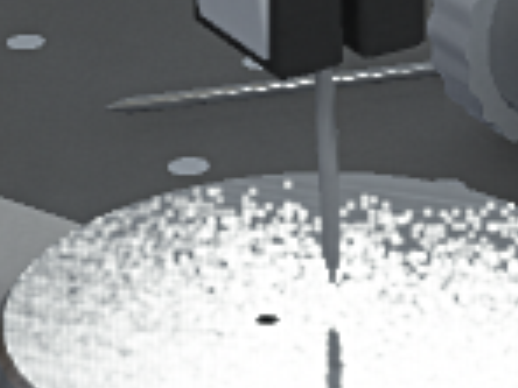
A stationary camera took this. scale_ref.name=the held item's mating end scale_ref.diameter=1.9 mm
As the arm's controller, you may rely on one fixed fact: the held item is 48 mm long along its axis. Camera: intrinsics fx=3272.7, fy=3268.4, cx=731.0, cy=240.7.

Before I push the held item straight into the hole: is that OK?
No. Shift the held item 6.6 mm to the left and 3.1 mm toward the viewer. Then push it straight in.

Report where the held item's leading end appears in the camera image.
x=333, y=283

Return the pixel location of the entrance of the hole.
x=266, y=319

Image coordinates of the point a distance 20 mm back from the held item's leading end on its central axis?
x=325, y=98

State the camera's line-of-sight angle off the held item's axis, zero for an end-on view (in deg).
62°

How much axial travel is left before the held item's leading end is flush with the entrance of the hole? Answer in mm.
2.0 mm

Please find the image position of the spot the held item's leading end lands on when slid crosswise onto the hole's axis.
x=265, y=301

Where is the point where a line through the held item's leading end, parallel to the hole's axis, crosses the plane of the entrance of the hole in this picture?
x=333, y=301
